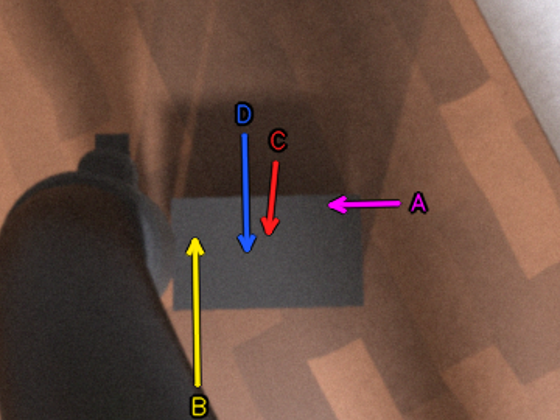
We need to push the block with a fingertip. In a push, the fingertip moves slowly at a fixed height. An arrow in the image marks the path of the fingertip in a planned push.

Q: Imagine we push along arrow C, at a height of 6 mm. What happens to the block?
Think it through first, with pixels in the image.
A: The push goes from [275, 163] to [268, 232].
In the image, it goes mostly down.
The center of mass is at [267, 252].
The push's line passes through the center of mass.
Pushing down, through the center of mass, slides it with almost no turn.
Answer: It slides along with almost no turn.
